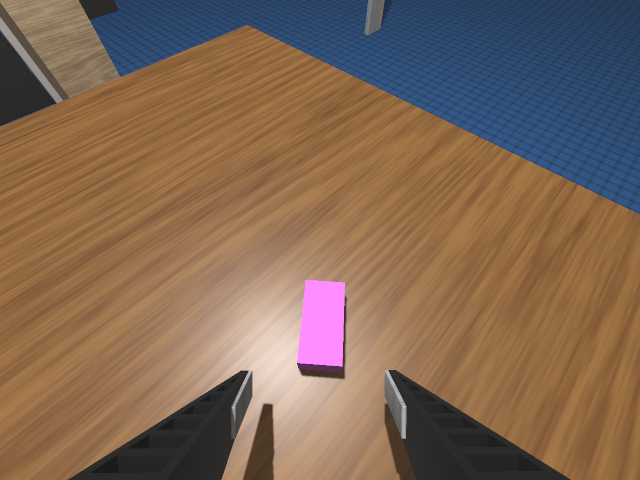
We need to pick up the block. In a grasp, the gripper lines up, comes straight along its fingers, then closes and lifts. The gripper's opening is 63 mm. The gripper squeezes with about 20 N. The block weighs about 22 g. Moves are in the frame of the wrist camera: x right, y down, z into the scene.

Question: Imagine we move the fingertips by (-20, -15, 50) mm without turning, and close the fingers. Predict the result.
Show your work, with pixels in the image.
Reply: Open fingertips: (238, 322) and (336, 322)
Their height above the table: 7 mm
Way in: a finger hits the block at (343, 340).
Answer: A finger hits the block on the way in.

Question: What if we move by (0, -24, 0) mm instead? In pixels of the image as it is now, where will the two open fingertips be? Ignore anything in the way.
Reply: (252, 334) and (384, 333)

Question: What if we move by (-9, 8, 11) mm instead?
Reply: (239, 388) and (362, 388)
